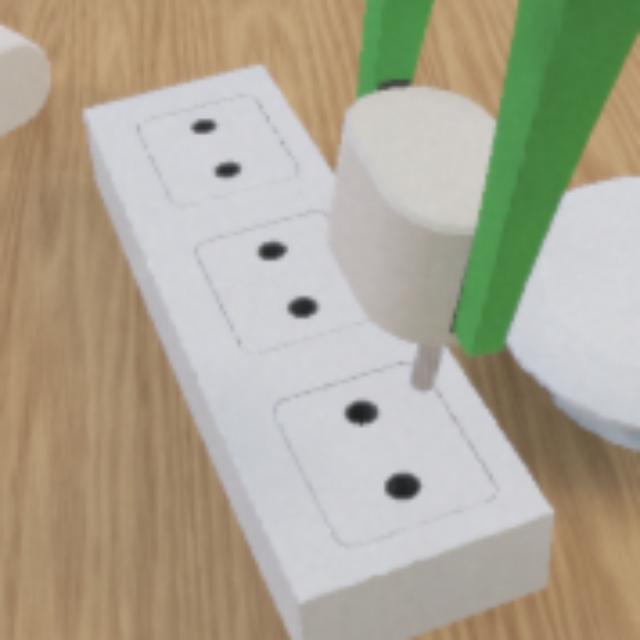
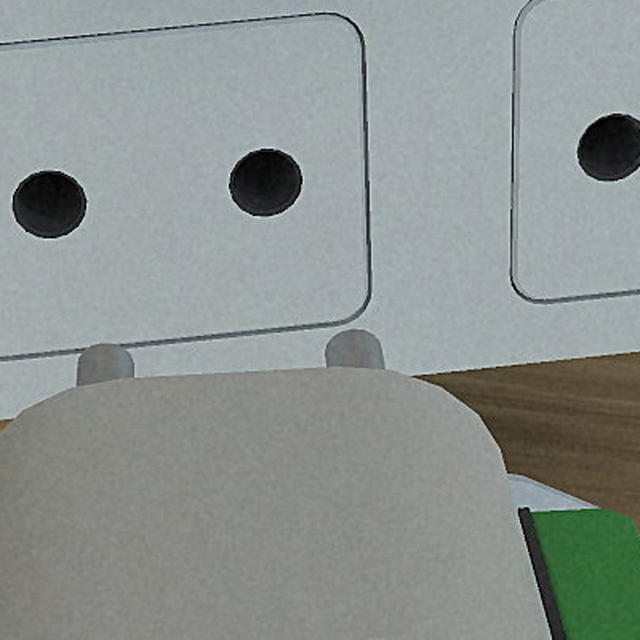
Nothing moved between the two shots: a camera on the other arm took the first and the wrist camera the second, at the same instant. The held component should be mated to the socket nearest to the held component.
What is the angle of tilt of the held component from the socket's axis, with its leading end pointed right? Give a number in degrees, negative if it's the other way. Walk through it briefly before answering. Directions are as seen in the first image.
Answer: Leading end at (399, 344)
30 mm back along its center line: (431, 205)
If it were straight, that would be at (396, 202)
The difference has a component of 34.8 px right
At about 6.51 px/mm, that's 34.8 / 6.51 = 5.3 mm
Its tail end leans asin(5.3 / 30) = 10° that way, so its leading end points left
Answer: -10
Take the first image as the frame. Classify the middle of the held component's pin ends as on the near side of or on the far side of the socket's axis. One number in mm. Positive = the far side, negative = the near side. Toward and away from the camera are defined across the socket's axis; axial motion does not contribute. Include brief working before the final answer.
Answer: The first image: leading end at (399, 344), socket at (381, 448)
The second image: leading end at (229, 354), socket at (158, 193)
Let g be the gap along the axis, d the offset away from the first image's camera, and s the offset to the right in the first image
s ≈ 3.7 mm
In the first image it looks 17.3 mm out along the axis: 0.67 g + 0.74 d - 0.01 s = 17.3
In the second image it looks 3.3 mm across the axis (right is positive): 0.9 d - 0.44 s = 3.3
Solving: g = 19.8 mm, d = 5.5 mm
Answer: +5.5
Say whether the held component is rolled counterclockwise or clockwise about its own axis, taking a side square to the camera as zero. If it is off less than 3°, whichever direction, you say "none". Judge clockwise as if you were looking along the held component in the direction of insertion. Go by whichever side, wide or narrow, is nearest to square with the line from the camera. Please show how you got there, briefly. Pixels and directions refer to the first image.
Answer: Across its leading end, its midline runs from (388, 346) to (410, 342)
Square to the camera, that would run from (387, 341) to (411, 347)
So it's rolled about 32° counterclockwise
Answer: Counterclockwise
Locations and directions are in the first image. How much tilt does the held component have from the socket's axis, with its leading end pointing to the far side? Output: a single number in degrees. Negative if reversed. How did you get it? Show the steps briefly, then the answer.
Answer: If it were straight, the held component would be seen about 46° from end-on
It's seen about 46° from end-on
Its tail end leans 46 - 46 = 0°
Answer: 0
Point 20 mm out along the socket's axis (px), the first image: (378, 367)
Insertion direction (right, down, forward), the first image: [-0.01, 0.72, 0.70]
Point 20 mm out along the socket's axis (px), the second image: (176, 297)
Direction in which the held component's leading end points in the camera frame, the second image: [-0.01, -0.54, 0.84]
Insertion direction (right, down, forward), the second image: [-0.08, -0.40, 0.91]
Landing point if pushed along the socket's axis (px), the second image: (204, 245)
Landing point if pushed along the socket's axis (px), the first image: (401, 425)
